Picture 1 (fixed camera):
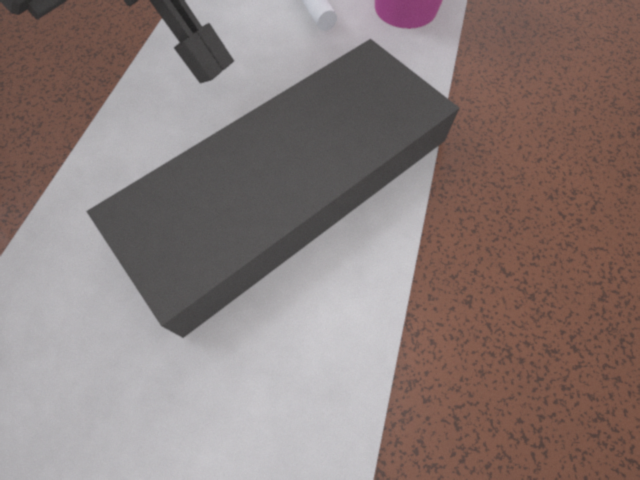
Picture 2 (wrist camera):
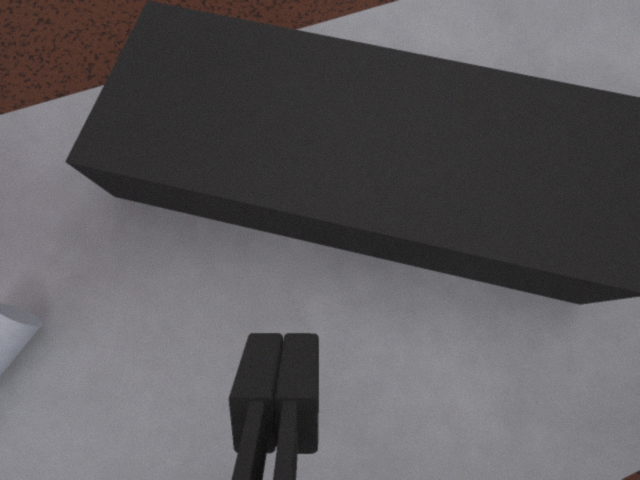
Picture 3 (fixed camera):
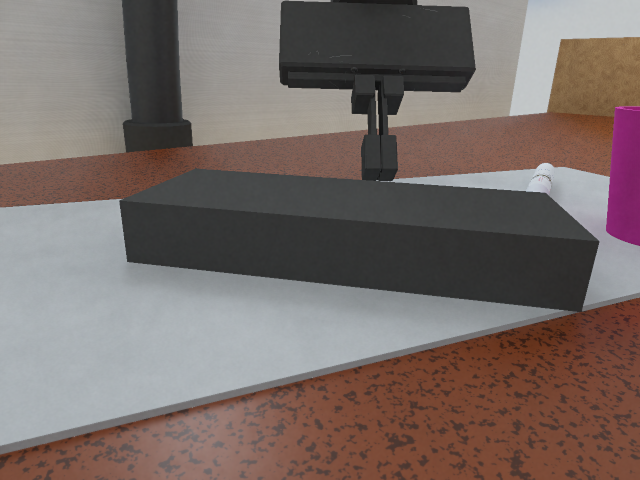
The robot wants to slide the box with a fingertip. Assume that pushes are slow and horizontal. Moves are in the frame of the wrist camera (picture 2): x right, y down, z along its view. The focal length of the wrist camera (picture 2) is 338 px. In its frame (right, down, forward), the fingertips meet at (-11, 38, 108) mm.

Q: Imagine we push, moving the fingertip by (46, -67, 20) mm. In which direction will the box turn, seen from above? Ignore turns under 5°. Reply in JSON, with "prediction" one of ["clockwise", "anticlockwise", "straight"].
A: {"prediction": "anticlockwise"}
